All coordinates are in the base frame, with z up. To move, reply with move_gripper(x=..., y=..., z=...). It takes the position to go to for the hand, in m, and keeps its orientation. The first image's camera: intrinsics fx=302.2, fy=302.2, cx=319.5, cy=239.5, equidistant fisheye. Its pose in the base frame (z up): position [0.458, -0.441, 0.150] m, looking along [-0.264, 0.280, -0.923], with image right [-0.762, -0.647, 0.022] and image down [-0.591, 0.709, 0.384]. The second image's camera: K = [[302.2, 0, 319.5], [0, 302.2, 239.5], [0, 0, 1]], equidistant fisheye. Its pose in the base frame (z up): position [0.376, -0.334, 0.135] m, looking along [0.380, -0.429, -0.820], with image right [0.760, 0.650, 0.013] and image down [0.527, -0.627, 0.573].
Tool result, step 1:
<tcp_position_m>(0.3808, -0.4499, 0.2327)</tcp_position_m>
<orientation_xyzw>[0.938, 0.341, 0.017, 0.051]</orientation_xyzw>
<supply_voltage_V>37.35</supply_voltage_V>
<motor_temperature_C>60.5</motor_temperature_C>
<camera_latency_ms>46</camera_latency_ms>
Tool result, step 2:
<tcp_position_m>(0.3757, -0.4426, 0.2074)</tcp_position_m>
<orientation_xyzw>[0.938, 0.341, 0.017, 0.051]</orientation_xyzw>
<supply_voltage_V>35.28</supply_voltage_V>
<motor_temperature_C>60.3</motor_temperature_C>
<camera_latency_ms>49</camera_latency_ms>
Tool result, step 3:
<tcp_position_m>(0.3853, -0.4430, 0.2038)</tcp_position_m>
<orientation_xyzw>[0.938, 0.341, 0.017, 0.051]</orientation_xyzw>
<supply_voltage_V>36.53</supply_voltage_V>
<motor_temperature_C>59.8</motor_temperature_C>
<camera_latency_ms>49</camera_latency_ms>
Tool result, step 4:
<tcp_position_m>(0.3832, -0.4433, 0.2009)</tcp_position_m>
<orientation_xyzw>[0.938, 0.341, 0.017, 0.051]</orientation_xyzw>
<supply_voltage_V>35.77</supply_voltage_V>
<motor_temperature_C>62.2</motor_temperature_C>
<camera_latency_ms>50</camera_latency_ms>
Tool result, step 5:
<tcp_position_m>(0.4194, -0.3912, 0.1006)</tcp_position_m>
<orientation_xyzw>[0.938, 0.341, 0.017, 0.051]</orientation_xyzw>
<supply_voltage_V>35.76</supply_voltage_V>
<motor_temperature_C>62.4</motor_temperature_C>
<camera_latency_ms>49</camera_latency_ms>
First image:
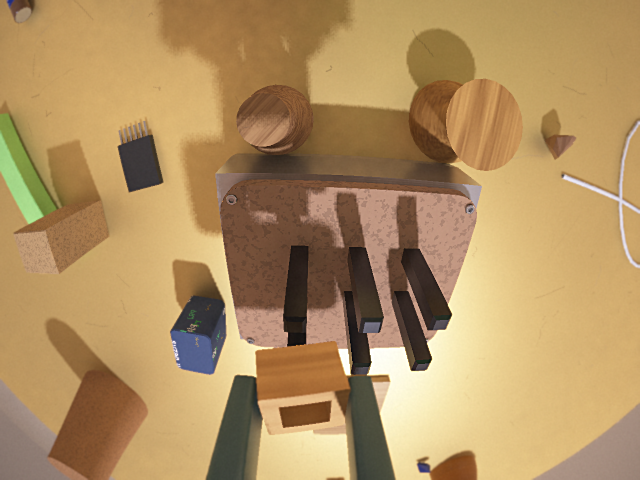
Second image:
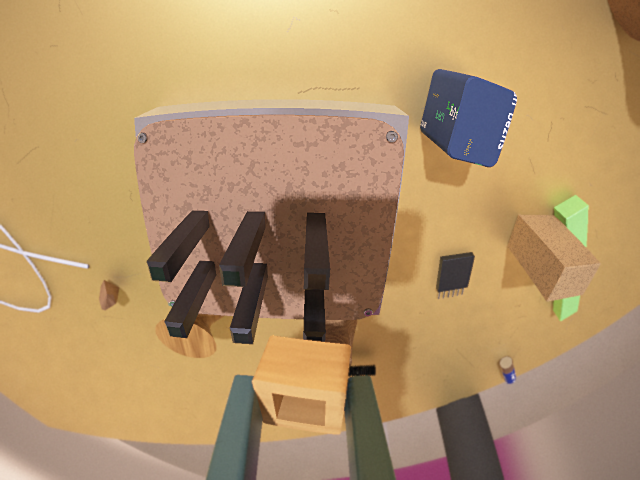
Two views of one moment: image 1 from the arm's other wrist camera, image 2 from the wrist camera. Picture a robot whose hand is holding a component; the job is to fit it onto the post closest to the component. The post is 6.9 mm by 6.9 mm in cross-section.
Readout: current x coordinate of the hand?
0.4194
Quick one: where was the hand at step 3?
(0.3853, -0.4430, 0.2038)
